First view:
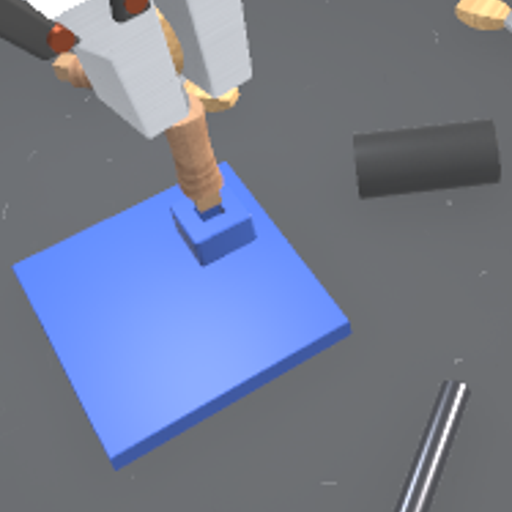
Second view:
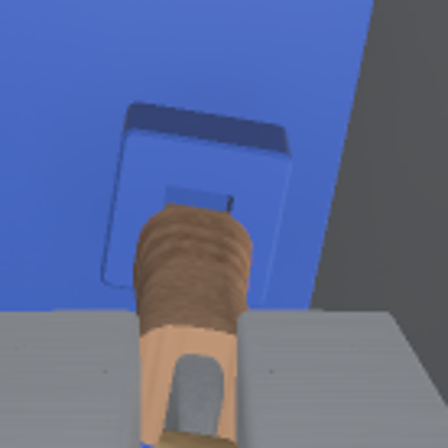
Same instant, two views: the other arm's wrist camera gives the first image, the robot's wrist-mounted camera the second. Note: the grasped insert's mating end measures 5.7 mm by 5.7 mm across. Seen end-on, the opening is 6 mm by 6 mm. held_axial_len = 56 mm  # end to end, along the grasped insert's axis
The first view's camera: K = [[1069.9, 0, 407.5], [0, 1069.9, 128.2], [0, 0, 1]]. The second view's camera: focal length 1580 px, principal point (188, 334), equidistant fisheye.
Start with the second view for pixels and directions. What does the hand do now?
It's lined up and straight, so push it straight in.
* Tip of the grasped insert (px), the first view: (206, 200)
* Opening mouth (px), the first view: (209, 210)
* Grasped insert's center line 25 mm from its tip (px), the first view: (184, 124)
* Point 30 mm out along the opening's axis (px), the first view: (182, 119)
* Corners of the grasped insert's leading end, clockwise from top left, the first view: (190, 198), (211, 187), (222, 202), (200, 213)
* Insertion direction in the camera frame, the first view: [0.07, 0.71, 0.70]
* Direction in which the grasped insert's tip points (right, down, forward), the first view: [0.06, 0.71, 0.70]
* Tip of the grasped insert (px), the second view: (192, 236)
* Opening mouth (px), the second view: (194, 222)
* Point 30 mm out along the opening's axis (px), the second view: (191, 371)
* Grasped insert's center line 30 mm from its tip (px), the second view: (190, 393)
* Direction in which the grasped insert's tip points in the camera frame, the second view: [0.01, -0.42, 0.91]
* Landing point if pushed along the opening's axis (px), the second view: (193, 222)
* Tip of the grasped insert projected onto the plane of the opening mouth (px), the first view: (209, 210)
